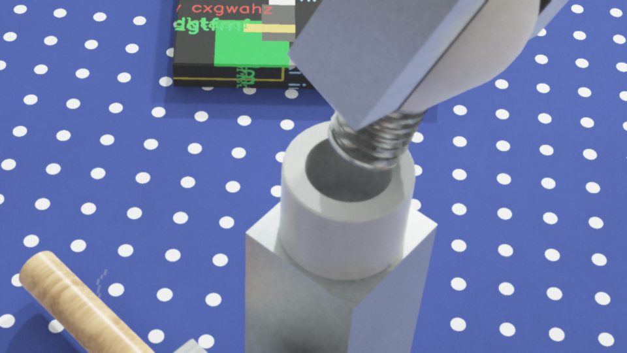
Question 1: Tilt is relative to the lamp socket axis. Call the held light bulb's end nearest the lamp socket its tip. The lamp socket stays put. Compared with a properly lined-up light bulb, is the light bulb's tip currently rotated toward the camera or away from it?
The tip is rotated 10° toward the camera.
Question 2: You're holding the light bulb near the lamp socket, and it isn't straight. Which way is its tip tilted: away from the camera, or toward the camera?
toward
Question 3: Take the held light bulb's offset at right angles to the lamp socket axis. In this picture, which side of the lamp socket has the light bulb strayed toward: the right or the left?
It has strayed toward the right.
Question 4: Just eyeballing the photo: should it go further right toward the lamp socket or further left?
It should go further left.
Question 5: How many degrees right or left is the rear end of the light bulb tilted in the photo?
16° right.
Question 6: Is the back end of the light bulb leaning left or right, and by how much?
Right, 16°
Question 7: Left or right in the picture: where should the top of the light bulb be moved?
Left
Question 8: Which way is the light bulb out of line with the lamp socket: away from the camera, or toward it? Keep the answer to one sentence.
It is out of line away from the camera.
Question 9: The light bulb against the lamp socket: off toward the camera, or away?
away
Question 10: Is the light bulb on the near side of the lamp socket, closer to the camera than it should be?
No
